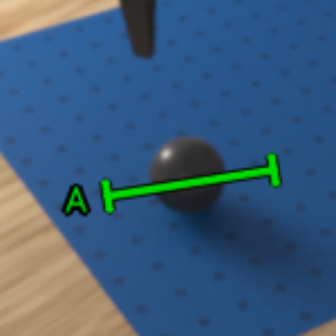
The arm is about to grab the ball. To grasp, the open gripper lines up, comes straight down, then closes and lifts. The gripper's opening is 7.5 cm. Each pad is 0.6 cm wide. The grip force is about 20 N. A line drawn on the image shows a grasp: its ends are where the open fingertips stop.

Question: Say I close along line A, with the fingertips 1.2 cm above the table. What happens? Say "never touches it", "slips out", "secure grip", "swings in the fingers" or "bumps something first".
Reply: secure grip
